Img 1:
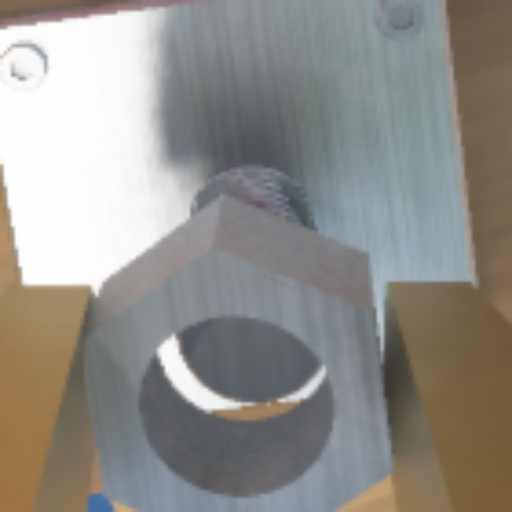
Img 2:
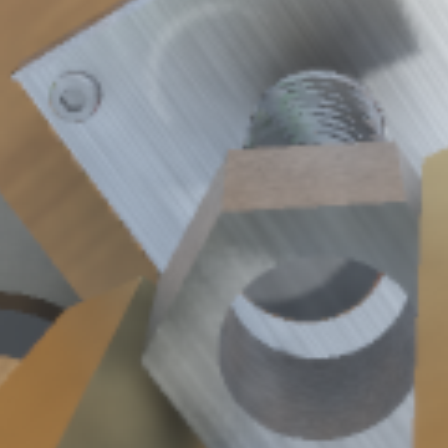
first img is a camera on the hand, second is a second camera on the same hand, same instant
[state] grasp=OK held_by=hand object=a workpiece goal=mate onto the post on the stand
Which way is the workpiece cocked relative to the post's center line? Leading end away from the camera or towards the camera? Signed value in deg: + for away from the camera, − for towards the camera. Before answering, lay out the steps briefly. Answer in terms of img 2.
If it were straight, the workpiece would be seen about 28° from end-on
It's seen about 27° from end-on
Its rear end leans 28 - 27 = 1° towards the camera, so its leading end points away from the camera
So: 1

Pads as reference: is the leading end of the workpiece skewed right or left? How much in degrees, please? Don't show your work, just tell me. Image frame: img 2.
3° left

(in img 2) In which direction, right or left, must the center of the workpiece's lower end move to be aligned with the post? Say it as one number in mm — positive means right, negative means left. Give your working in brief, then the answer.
Leading end at (318, 275), post at (305, 252)
Gap along the axis ≈ 3.3 mm
Pushed straight on, it lands at (320, 258)
Its miss has a component of 15.0 px right
Scale that way ≈ 10.7 px/mm
Offset = 15.0 / 10.7 = 1.4 mm
So: -1.4
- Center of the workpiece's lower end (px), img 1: (244, 338)
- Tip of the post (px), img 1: (254, 334)
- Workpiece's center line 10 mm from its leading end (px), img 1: (238, 387)
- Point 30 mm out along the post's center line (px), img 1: (259, 503)
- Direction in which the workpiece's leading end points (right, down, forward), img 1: [0.08, -0.20, 0.98]
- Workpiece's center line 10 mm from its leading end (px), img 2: (320, 328)
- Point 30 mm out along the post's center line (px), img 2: (285, 440)
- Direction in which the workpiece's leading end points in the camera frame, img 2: [-0.07, -0.26, 0.96]
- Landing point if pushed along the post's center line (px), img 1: (244, 324)

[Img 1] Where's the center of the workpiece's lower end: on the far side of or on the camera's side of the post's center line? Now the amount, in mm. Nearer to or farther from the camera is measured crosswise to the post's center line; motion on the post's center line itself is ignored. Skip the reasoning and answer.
1.1 mm to the camera's side

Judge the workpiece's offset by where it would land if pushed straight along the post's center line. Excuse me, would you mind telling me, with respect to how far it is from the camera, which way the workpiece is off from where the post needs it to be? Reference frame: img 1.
Too near the camera
